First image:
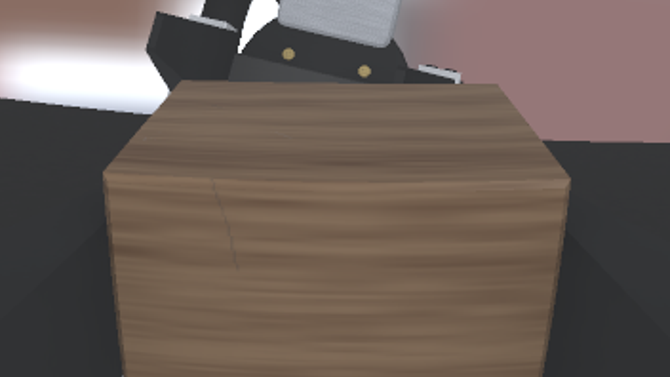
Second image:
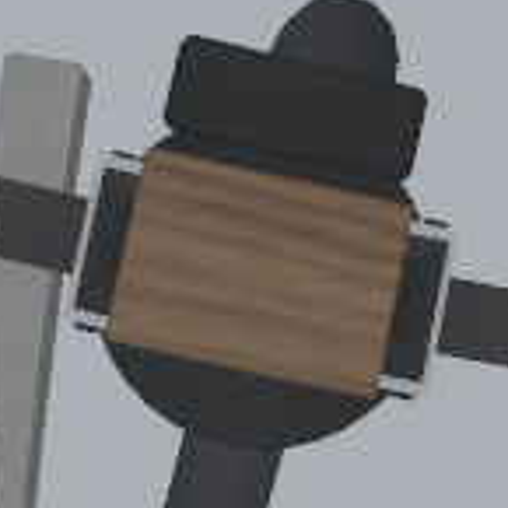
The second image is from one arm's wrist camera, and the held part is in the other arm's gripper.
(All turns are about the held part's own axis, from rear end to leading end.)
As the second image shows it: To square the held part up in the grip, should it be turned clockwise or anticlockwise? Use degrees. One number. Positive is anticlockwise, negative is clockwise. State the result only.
0

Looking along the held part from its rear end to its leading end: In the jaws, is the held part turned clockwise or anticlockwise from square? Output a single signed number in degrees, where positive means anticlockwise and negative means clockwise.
0
